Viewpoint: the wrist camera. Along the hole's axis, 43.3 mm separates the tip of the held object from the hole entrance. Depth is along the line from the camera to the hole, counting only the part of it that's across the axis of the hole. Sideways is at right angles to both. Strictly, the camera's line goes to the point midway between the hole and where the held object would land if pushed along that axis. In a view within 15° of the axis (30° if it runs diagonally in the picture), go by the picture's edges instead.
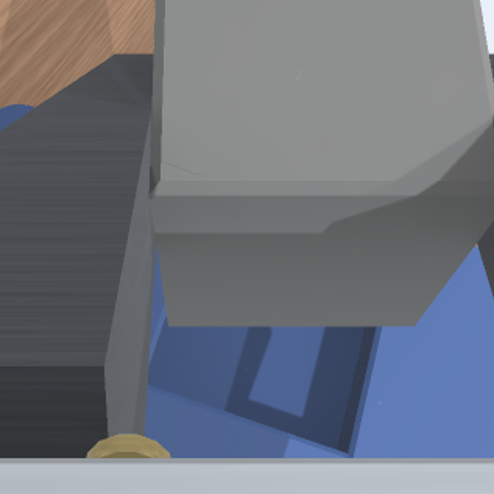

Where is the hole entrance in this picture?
(273, 314)
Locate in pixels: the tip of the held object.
(285, 212)
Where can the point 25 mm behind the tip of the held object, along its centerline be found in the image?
(297, 151)
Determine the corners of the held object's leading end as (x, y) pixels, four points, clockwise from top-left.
(180, 114), (383, 114), (403, 320), (176, 320)
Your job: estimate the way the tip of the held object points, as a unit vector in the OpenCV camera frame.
[0.00, 0.50, 0.86]
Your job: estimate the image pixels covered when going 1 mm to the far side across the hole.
5.0
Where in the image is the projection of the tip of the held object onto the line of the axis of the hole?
(302, 241)
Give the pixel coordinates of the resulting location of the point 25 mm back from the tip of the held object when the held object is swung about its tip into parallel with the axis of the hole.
(306, 148)
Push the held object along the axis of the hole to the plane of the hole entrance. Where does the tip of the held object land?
(260, 289)
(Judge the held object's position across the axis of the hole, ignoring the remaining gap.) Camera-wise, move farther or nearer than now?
Nearer
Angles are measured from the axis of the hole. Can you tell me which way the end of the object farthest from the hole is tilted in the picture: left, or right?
Left
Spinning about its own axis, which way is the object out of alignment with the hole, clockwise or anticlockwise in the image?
It's out anticlockwise.
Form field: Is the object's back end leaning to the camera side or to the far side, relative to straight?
The back end leans 2° to the camera side.
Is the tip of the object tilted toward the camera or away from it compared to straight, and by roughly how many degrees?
Away from the camera, 2°
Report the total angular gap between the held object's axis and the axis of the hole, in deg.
3
